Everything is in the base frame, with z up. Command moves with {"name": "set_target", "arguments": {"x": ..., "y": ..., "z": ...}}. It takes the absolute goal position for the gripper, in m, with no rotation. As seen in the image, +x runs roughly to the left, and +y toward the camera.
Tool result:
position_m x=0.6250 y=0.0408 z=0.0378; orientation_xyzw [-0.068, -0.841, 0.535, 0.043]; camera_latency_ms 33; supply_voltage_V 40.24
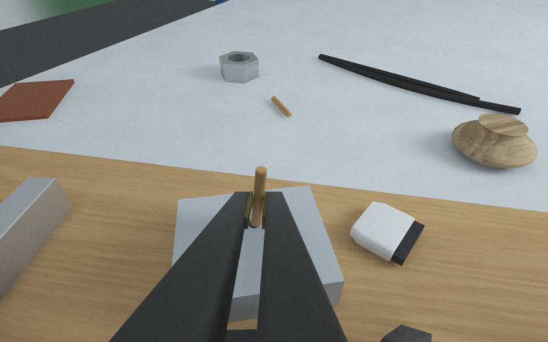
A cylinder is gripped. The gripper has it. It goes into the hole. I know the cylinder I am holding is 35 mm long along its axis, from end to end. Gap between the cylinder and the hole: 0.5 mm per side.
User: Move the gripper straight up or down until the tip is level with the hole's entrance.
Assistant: {"name": "set_target", "arguments": {"x": 0.6250, "y": 0.0408, "z": 0.0374}}

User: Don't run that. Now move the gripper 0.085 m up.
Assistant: {"name": "set_target", "arguments": {"x": 0.6250, "y": 0.0408, "z": 0.1228}}
